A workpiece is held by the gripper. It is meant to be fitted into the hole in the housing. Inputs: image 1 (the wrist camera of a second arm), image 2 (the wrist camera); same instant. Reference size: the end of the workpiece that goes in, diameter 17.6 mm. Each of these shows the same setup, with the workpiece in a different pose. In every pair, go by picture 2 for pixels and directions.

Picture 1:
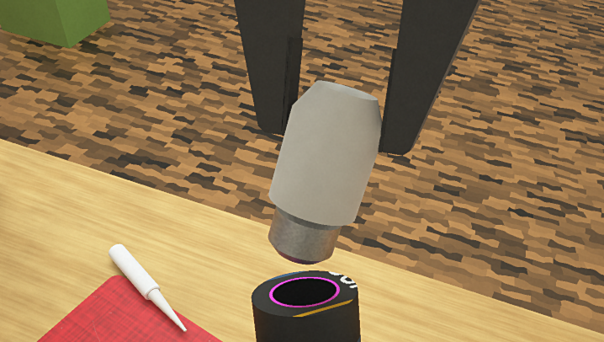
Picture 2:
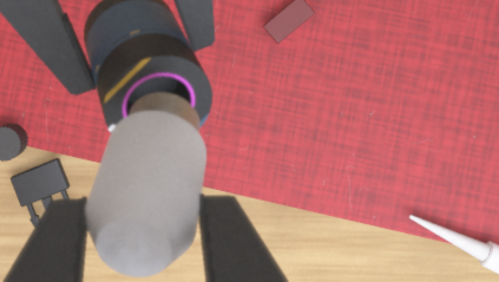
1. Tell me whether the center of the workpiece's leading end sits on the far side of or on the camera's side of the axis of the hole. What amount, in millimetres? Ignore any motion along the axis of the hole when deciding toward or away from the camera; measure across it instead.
Camera's side, 5.9 mm
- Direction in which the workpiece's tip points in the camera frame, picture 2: [0.14, -0.43, 0.89]

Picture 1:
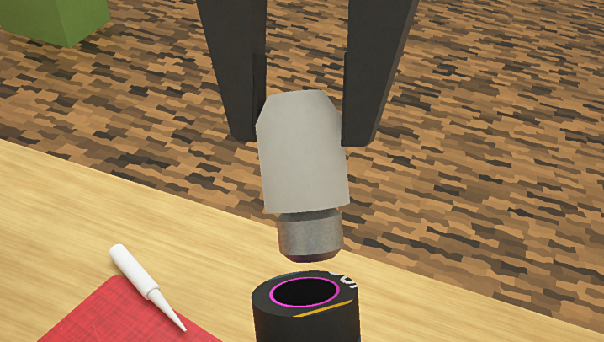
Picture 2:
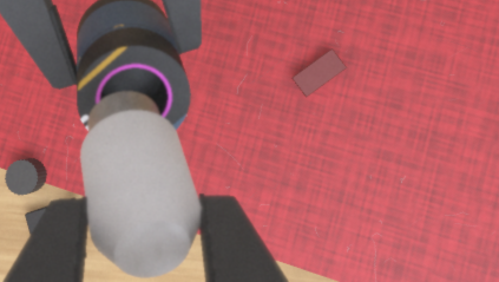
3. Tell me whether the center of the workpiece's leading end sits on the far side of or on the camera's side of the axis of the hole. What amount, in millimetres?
Camera's side, 1.8 mm
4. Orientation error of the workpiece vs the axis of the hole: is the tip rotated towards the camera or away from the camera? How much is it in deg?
Towards, 8°
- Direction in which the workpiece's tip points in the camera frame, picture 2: [-0.19, -0.45, 0.87]

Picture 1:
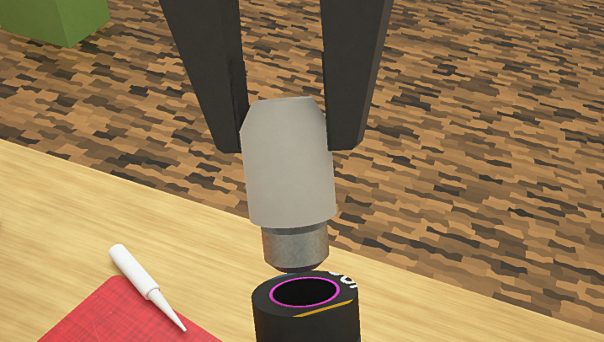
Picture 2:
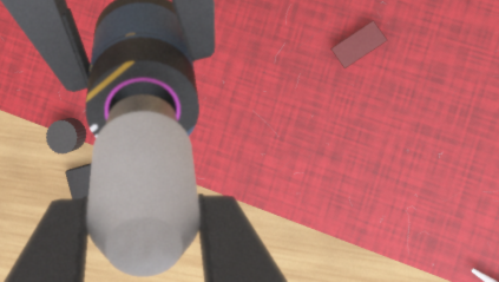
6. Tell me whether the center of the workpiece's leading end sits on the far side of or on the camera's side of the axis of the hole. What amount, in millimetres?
Camera's side, 3.8 mm
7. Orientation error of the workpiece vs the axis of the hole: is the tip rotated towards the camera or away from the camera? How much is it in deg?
0°
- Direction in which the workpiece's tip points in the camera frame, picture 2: [-0.04, -0.41, 0.91]
